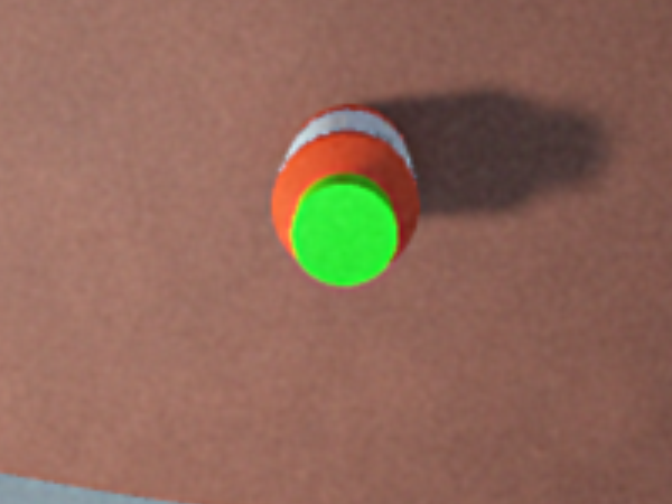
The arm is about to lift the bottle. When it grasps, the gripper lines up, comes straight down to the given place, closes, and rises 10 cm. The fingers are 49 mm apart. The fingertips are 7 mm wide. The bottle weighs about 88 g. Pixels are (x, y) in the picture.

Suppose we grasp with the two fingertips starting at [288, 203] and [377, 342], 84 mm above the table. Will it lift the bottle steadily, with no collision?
No.
